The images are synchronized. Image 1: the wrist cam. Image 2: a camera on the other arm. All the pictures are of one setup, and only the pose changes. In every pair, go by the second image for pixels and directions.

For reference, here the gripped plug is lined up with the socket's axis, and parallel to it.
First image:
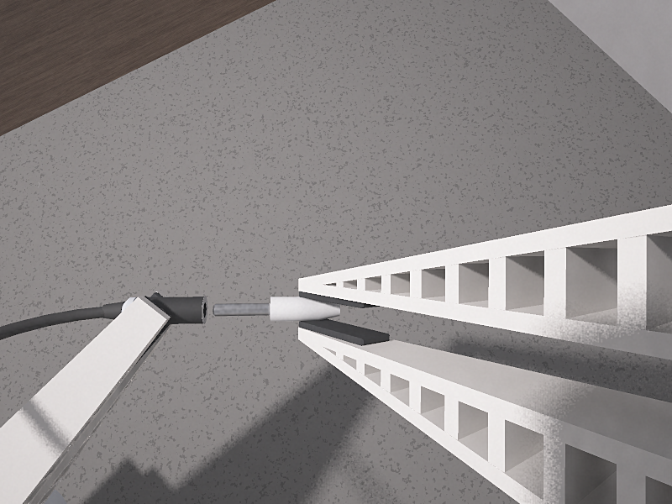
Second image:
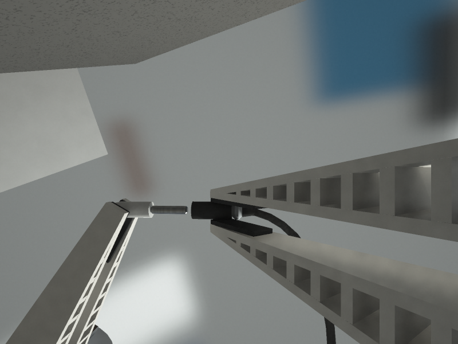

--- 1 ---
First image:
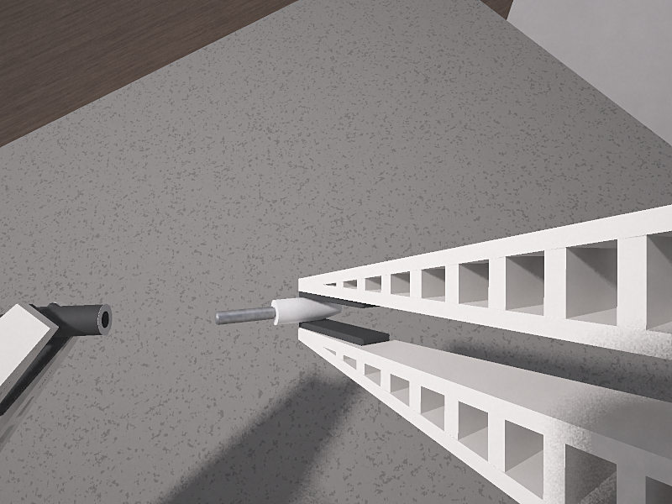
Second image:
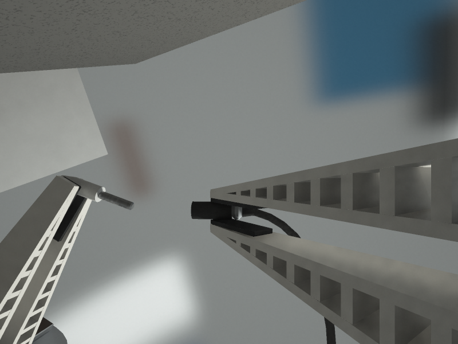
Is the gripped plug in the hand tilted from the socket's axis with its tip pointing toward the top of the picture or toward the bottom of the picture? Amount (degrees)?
19 degrees down
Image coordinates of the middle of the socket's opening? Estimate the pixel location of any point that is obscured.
(192, 210)
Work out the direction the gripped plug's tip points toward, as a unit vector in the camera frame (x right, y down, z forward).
[0.94, 0.32, -0.12]

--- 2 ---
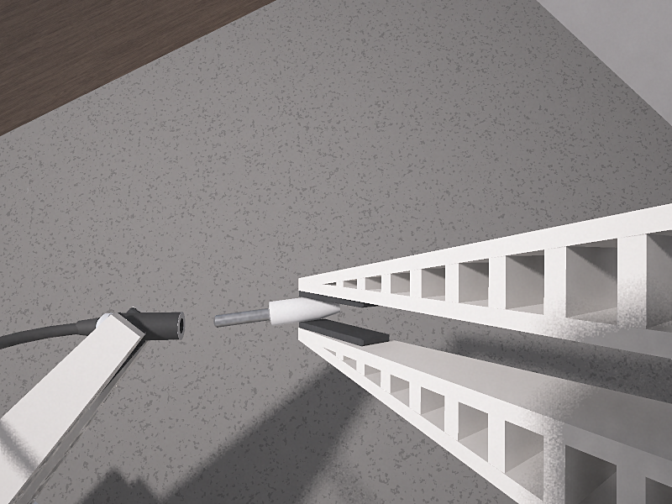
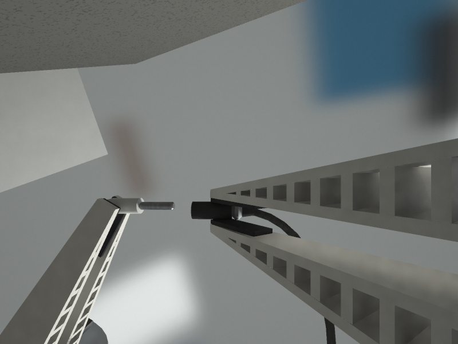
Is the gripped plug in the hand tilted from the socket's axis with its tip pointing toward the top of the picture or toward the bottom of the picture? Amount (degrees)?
0 degrees
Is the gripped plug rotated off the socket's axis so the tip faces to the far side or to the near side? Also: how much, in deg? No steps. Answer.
7 degrees to the near side
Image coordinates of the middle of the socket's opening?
(192, 210)
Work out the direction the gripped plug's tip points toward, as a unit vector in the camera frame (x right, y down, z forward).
[0.98, -0.02, -0.21]
